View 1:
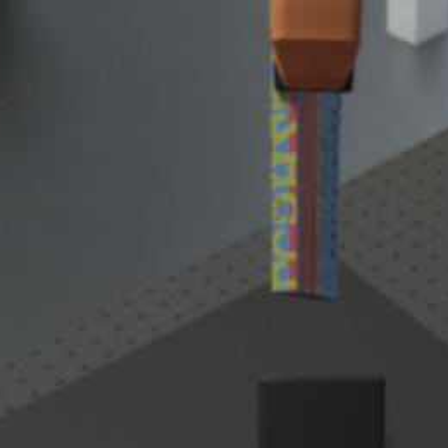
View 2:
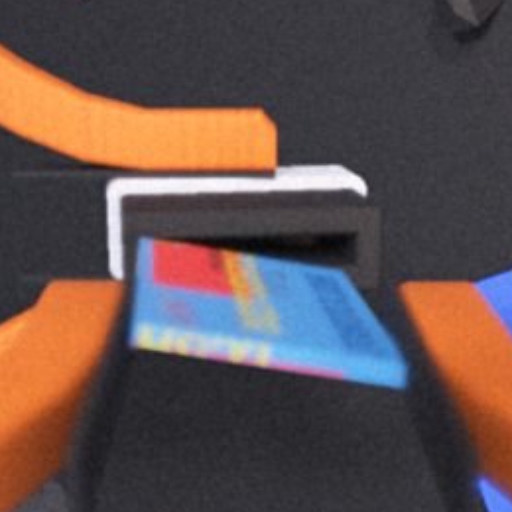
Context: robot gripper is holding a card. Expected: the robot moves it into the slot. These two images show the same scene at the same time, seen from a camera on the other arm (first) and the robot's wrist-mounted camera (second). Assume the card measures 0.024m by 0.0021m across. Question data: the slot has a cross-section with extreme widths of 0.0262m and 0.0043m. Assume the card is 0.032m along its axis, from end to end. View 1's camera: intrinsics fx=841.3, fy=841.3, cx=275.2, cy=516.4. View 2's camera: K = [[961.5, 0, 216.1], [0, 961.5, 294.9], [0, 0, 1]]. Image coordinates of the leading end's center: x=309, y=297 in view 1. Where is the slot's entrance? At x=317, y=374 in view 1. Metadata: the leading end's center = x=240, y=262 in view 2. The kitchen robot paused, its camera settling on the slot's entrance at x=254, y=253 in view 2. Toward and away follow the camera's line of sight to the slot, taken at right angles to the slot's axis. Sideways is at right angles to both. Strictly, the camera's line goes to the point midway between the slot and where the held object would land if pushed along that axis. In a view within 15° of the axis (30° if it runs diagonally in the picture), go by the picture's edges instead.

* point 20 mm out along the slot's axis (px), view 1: x=318, y=172
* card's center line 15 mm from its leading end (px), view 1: x=309, y=136
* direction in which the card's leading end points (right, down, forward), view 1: [0.00, 0.97, 0.22]
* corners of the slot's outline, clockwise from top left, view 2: x=149, y=240, x=357, y=233, x=356, y=266, x=150, y=274
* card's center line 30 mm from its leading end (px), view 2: x=270, y=349
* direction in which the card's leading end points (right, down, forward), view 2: [-0.06, -0.28, 0.96]
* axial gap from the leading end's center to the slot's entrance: 7.6 mm
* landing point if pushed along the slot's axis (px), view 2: x=232, y=247
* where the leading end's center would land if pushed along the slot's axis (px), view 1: x=309, y=374

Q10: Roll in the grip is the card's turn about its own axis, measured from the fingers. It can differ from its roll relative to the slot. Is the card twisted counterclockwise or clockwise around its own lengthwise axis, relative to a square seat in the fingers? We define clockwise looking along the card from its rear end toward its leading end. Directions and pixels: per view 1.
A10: clockwise

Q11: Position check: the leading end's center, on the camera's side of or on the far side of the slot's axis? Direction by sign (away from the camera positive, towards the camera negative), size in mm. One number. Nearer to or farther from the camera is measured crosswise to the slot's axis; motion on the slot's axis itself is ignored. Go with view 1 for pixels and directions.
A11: -2.8

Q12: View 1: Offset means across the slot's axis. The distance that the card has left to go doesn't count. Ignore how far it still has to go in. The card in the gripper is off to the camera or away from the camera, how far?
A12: To the camera, 2.8 mm.

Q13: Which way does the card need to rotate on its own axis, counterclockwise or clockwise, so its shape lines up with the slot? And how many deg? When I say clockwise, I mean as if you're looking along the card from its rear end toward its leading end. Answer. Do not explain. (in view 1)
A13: counterclockwise, 11 degrees

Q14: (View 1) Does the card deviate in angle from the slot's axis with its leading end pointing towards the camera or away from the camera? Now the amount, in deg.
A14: away, 3 degrees

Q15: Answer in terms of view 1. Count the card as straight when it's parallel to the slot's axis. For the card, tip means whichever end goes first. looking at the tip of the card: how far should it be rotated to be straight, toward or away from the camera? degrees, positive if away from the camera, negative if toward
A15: -3°

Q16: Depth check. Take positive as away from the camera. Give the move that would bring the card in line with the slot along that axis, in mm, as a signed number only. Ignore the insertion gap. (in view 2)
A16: +2.2

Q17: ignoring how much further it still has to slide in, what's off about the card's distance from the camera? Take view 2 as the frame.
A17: it's too close
